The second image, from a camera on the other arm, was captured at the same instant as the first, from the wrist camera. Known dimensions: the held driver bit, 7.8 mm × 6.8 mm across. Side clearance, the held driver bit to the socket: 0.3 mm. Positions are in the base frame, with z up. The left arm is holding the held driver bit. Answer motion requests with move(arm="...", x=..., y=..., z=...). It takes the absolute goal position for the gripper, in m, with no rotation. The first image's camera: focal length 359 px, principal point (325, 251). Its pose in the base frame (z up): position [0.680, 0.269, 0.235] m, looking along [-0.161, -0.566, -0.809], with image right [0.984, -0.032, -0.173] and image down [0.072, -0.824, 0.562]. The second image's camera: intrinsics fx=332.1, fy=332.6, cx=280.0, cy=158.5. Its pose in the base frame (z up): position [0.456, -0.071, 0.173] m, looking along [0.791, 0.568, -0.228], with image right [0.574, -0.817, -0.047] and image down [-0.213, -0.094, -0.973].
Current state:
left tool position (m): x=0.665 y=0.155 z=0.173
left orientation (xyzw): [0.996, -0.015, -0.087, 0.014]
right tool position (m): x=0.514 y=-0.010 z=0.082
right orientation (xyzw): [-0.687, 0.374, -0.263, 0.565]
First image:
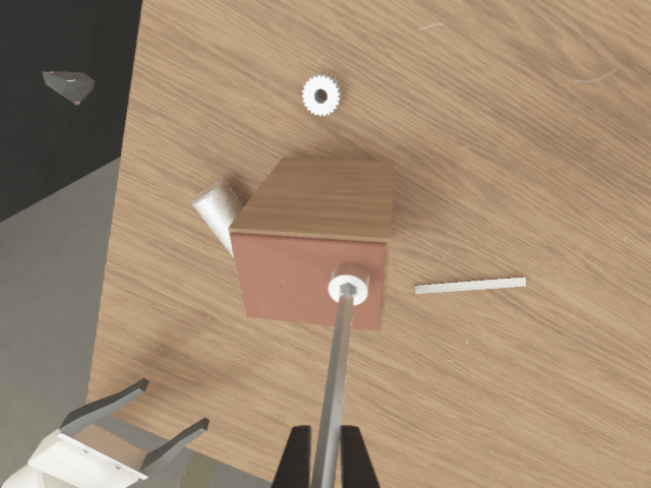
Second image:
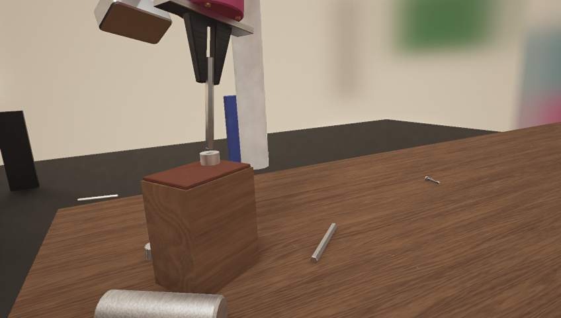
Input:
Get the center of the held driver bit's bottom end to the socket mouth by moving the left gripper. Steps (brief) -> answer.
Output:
Now at x=0.665 y=0.155 z=0.173
Move by x=0.000 y=0.001 z=-0.004
x: 0.665 + 0.000 = 0.665
y: 0.155 + 0.001 = 0.156
z: 0.173 - 0.004 = 0.169
Final answer: move(arm="left", x=0.665, y=0.156, z=0.169)
